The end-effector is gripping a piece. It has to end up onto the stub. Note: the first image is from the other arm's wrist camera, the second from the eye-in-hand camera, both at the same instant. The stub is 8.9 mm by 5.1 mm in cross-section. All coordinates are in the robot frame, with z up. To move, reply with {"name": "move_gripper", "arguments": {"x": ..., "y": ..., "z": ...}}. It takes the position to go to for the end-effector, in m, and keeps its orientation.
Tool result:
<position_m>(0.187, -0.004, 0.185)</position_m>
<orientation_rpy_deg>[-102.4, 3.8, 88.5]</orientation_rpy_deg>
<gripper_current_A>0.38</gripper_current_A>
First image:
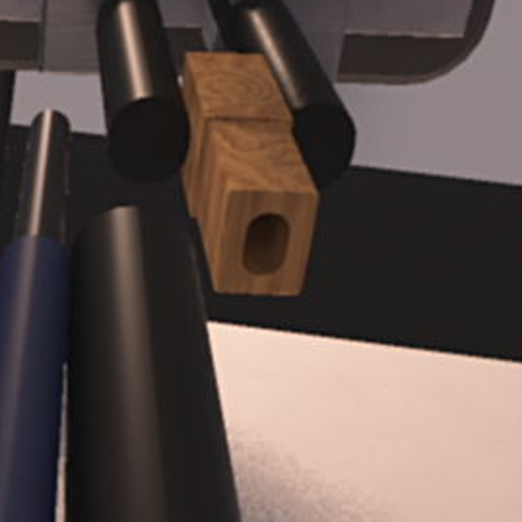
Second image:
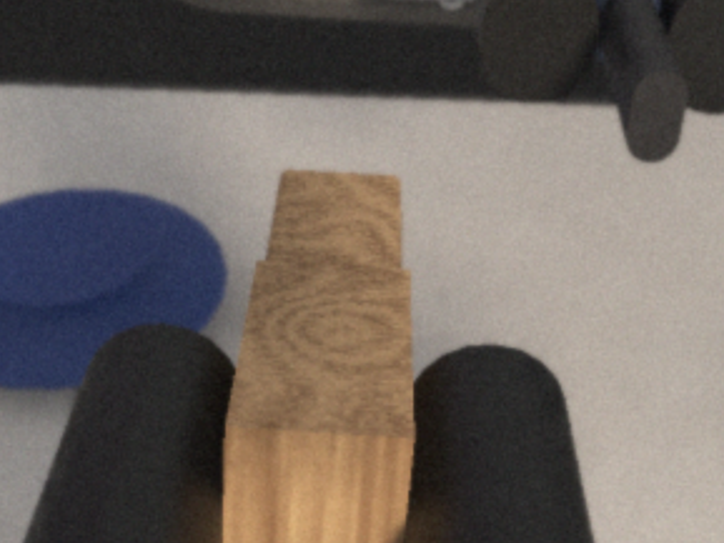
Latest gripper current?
0.38 A
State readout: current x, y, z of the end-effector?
(0.187, -0.004, 0.185)
